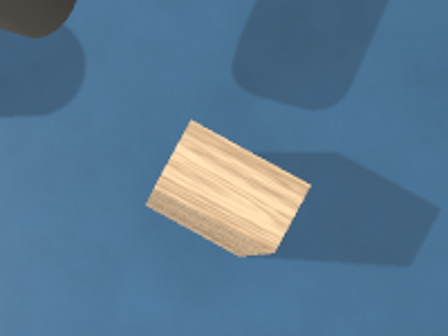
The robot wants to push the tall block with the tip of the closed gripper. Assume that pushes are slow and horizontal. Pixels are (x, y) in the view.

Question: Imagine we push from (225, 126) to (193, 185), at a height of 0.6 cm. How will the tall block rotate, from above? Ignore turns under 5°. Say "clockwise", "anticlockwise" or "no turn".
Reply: anticlockwise
